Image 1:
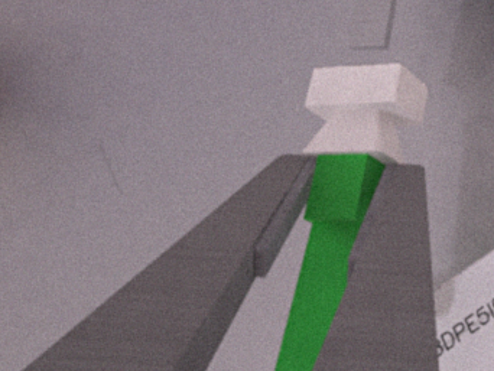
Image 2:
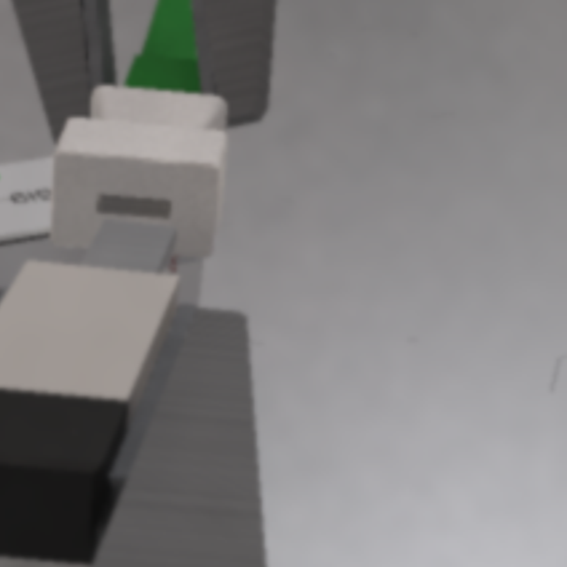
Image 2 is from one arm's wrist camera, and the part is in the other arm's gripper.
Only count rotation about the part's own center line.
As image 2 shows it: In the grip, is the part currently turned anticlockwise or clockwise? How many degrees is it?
clockwise, 21°
